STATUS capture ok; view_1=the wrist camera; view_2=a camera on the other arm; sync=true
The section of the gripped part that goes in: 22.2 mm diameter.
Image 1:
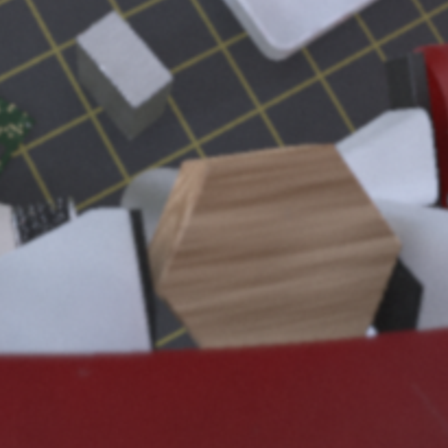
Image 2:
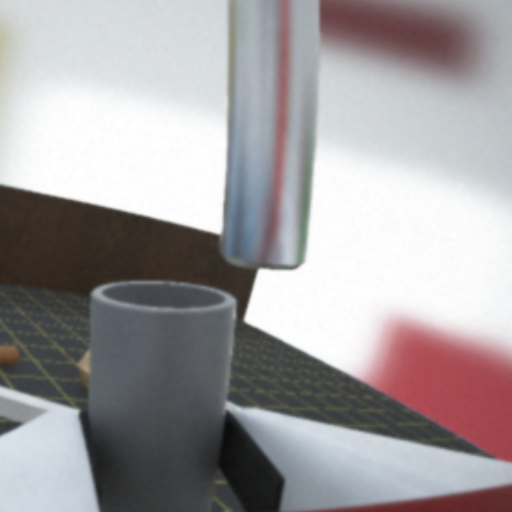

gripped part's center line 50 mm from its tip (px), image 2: (273,59)
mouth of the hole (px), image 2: (163,294)

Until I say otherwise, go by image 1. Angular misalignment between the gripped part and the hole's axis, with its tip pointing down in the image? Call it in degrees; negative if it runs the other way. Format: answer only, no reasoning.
1

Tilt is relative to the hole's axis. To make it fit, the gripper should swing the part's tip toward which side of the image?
Right
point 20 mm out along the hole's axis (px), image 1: (276,314)

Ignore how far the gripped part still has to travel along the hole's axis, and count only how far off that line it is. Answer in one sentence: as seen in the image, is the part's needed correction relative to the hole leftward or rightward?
Its needed correction is rightward.

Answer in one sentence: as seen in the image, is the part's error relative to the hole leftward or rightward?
Its error is leftward.
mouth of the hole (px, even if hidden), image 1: (257,298)
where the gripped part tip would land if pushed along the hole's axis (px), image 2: (261,276)
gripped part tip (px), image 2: (262,263)
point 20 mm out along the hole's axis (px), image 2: (167,190)
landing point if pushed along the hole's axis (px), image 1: (159,207)

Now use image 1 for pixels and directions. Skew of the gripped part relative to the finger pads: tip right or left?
left
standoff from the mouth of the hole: 3 mm

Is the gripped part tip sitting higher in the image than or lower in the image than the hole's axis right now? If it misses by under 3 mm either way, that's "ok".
higher

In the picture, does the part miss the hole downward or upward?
It misses upward in the picture.
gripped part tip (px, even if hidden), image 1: (160,208)
